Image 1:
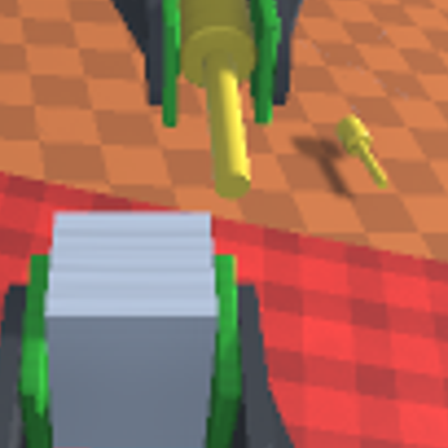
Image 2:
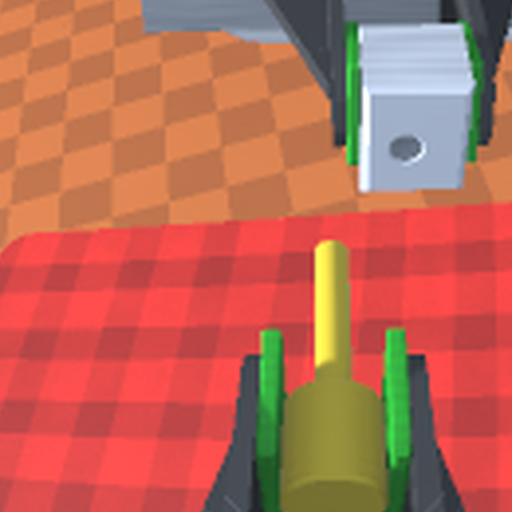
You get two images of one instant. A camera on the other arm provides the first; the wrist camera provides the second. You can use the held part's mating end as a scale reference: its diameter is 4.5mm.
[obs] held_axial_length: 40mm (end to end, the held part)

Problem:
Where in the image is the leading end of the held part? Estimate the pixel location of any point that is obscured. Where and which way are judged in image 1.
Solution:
[232, 186]
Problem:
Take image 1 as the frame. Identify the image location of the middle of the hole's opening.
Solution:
[144, 285]
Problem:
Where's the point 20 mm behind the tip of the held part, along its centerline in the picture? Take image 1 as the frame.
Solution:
[221, 87]
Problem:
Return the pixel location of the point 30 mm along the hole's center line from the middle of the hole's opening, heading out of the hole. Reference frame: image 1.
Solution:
[143, 127]
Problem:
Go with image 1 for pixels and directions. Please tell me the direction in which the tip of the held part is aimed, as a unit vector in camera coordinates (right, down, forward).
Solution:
[-0.09, 0.62, -0.78]
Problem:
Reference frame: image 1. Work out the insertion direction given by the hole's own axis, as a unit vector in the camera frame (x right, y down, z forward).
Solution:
[-0.10, 0.54, -0.83]
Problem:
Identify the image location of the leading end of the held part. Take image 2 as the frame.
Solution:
[331, 252]
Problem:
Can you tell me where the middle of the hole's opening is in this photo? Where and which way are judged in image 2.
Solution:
[406, 149]
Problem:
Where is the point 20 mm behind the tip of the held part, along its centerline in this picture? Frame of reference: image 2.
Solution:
[333, 366]
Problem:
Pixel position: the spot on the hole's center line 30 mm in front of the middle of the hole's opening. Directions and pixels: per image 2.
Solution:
[420, 309]
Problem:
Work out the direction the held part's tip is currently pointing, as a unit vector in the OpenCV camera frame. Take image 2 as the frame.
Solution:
[0.06, -0.63, 0.78]
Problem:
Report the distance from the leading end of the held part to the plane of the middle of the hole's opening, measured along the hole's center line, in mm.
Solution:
19.1
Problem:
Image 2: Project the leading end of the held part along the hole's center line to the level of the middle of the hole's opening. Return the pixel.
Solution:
[331, 157]
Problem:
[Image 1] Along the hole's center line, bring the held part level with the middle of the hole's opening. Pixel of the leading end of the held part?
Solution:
[244, 293]
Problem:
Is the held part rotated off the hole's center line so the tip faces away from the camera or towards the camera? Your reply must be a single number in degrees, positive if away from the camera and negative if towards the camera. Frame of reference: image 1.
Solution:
+5
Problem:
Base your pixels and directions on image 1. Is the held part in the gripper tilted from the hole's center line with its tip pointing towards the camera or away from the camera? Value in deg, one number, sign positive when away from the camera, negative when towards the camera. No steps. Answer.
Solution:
+5
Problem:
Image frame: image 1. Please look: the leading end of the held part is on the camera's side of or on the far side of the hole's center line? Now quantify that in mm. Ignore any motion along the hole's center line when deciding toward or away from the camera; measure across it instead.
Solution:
2.3 mm to the far side
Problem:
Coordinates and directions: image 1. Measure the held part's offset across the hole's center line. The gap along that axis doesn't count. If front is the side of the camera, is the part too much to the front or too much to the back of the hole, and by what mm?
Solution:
Too much to the back, 2.3 mm.
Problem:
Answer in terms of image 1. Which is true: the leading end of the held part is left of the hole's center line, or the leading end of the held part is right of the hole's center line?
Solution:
Right
